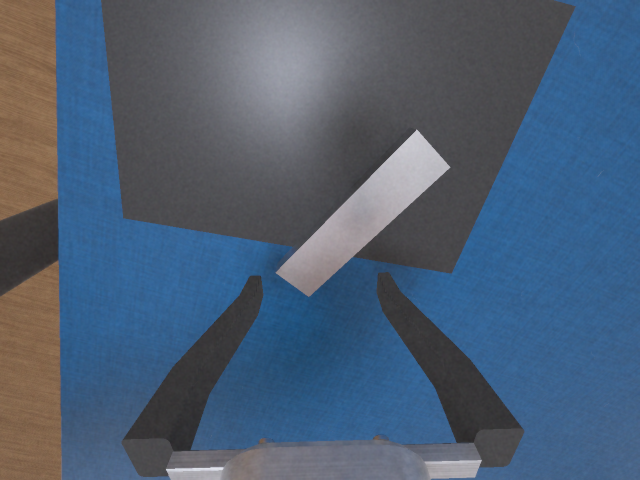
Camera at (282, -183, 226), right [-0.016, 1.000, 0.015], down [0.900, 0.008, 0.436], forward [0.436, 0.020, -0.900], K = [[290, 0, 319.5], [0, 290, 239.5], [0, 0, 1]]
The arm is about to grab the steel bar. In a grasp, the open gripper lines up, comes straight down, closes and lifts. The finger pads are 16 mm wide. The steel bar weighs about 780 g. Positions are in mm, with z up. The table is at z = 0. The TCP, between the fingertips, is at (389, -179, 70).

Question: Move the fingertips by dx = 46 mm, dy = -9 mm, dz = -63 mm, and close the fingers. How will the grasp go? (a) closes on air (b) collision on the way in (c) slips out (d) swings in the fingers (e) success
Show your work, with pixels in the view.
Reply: Open fingertips: (267, 287) and (348, 285)
Their height above the table: 7 mm
Way in: clear.
The fingers overlap it by 10 mm from their tips.
They meet a corner or a slope.
That's too steep for friction to hold.
Answer: c
